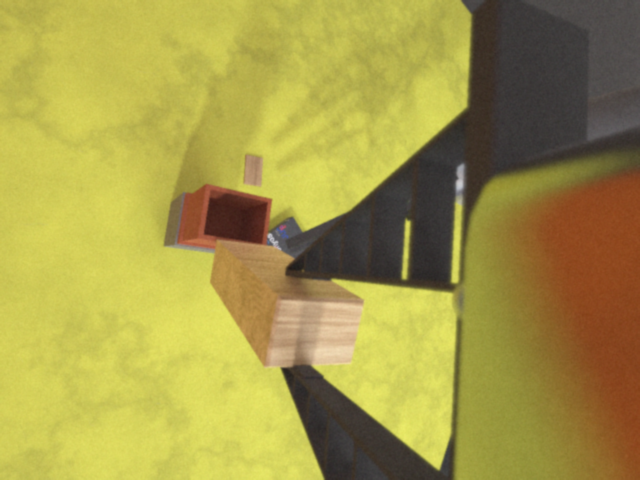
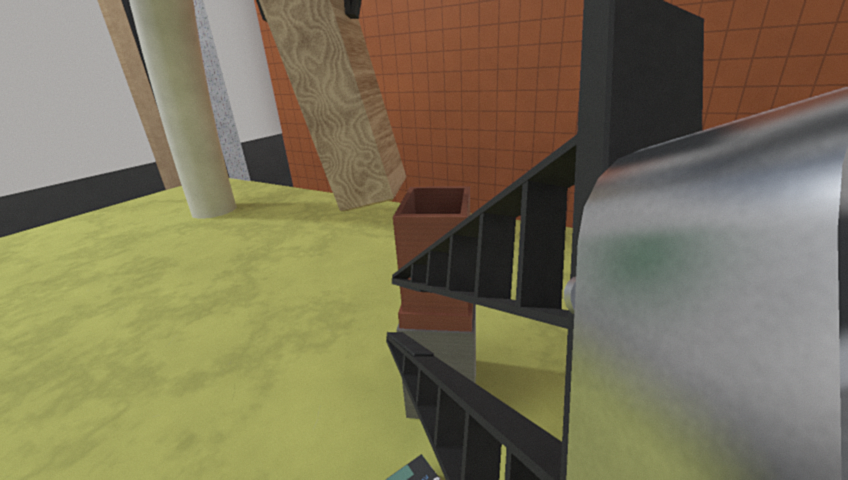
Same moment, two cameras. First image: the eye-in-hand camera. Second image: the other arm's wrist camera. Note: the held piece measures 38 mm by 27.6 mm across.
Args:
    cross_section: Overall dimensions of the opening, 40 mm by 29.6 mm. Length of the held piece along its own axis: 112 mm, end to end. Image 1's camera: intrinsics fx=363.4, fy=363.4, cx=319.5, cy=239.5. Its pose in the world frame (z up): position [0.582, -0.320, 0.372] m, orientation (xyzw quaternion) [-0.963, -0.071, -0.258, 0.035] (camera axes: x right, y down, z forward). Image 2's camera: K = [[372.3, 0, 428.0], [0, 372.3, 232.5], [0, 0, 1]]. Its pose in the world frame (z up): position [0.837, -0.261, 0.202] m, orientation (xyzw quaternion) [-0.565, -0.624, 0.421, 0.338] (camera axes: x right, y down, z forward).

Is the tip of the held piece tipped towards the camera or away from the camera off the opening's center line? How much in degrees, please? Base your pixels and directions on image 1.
away, 4°
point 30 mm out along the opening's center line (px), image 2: [431, 142]
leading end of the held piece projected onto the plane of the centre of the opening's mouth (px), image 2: [377, 204]
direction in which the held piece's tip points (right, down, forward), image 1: [-0.45, -0.18, 0.88]
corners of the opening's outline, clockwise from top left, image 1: [210, 189], [268, 202], [262, 244], [203, 234]
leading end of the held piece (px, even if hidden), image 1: [242, 263]
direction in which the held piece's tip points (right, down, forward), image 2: [0.27, 0.90, 0.36]
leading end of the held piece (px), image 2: [376, 194]

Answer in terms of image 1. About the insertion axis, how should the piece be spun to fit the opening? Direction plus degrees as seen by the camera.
CW 2°

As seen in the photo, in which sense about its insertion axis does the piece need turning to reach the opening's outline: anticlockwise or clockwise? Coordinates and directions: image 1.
clockwise

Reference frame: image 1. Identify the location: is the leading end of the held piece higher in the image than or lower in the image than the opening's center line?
lower

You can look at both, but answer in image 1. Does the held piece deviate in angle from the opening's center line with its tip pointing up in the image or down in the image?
up

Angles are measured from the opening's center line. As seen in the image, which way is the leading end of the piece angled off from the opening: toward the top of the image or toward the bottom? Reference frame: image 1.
top
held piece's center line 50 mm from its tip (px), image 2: [343, 96]
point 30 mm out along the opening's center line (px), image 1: [252, 213]
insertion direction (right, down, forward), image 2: [0.05, 0.91, 0.42]
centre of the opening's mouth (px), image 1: [237, 217]
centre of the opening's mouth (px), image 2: [434, 199]

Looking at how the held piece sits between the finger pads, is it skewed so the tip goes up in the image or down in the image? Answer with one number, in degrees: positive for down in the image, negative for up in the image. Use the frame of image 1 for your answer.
-13
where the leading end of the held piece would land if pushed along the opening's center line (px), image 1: [239, 263]
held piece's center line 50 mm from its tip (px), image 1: [266, 285]
